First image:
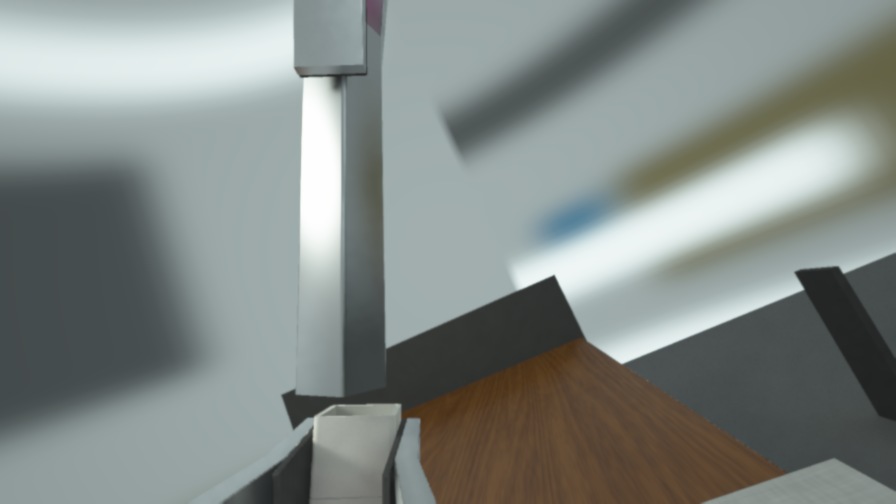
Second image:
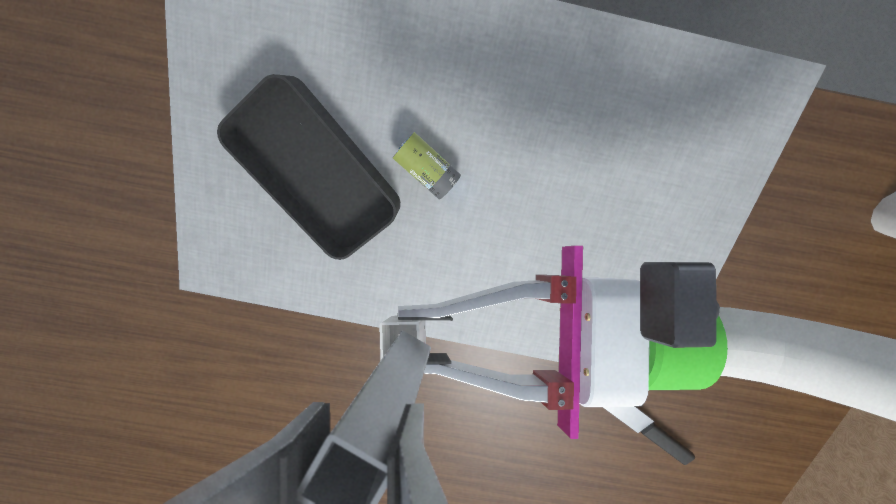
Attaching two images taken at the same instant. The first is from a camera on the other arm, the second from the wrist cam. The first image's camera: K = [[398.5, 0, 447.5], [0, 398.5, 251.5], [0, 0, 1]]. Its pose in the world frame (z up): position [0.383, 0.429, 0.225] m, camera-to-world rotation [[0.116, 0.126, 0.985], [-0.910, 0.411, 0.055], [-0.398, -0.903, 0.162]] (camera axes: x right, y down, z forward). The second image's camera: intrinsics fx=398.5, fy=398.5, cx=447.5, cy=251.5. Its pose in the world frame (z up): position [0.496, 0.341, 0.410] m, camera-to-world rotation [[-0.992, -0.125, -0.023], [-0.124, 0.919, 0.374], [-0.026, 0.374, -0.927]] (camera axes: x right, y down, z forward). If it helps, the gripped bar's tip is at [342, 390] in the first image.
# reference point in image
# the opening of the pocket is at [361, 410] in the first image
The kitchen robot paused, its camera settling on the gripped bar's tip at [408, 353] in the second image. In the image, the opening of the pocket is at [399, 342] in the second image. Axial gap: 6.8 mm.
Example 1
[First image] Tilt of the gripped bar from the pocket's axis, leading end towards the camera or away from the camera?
away
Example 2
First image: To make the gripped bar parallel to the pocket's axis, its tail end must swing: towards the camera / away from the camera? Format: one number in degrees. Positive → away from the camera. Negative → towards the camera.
2
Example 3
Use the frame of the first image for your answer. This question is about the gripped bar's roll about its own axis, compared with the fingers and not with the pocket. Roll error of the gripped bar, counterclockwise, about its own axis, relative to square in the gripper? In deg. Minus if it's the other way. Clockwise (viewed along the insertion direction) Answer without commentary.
-30
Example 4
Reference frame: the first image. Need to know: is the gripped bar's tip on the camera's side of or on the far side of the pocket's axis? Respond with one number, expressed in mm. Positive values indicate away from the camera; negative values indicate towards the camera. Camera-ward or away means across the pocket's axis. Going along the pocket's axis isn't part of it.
-5
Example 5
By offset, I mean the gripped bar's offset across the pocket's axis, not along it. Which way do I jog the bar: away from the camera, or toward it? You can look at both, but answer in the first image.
away
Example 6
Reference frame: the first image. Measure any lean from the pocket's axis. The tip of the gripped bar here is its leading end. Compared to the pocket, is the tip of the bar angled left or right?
Right.
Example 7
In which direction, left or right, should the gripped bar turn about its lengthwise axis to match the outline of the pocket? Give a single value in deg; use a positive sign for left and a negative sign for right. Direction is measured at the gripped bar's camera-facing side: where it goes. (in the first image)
-32
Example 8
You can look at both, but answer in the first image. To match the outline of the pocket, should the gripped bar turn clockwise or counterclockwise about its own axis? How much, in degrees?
32° counterclockwise
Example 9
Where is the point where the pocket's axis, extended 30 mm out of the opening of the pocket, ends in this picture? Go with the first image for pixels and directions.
[364, 315]
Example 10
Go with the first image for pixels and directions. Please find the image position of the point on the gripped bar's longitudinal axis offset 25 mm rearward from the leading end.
[342, 308]
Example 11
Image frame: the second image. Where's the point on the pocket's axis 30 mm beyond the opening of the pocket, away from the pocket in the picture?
[388, 354]
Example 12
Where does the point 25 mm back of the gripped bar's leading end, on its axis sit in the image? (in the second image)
[401, 366]
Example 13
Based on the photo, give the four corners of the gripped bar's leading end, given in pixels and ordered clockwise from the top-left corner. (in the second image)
[401, 329], [431, 347], [414, 377], [384, 359]
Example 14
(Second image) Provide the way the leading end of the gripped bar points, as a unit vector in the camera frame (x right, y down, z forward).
[0.03, -0.02, 1.00]
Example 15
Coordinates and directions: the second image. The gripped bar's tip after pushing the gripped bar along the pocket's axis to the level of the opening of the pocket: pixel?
[410, 350]
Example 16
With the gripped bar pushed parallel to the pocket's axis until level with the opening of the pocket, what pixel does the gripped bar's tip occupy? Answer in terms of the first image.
[341, 413]
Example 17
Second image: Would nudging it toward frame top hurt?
No
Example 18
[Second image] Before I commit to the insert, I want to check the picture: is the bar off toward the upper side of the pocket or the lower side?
It's off toward the lower side in the picture.
